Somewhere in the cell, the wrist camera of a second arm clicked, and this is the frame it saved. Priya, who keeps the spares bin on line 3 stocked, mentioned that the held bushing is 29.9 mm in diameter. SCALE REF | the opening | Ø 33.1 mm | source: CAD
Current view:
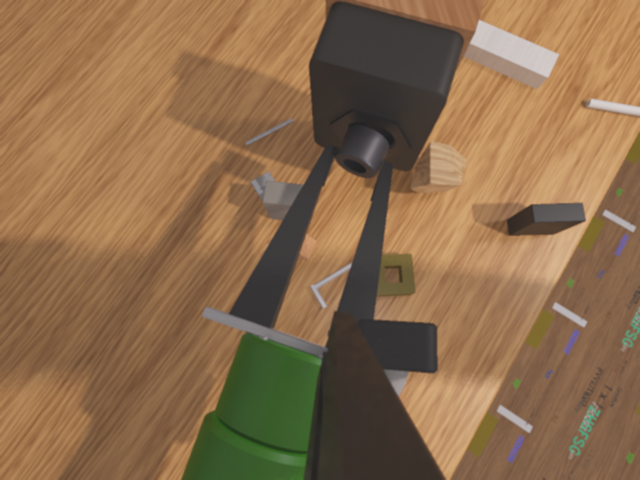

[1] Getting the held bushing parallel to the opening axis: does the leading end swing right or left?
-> Left
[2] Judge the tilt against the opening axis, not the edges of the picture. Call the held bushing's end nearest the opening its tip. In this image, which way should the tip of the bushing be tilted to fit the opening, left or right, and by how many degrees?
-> Left, 7 degrees
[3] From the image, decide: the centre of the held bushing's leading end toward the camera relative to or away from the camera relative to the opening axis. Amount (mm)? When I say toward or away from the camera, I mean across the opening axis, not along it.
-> 11.1 mm toward
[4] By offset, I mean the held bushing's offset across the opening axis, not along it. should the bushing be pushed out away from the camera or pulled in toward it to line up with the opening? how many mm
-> pushed out away from the camera, 11.1 mm
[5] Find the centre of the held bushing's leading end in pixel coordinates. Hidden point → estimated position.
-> [368, 139]
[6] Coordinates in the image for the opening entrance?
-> [369, 137]
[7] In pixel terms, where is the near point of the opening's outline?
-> [373, 125]
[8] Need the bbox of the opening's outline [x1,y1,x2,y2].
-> [346, 123, 393, 149]
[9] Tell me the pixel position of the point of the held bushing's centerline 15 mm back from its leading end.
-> [358, 158]
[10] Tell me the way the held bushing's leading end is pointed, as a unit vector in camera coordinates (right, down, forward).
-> [0.43, -0.88, 0.19]
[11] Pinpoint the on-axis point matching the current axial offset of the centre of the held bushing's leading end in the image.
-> [366, 147]
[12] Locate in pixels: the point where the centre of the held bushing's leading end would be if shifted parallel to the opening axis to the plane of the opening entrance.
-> [371, 129]
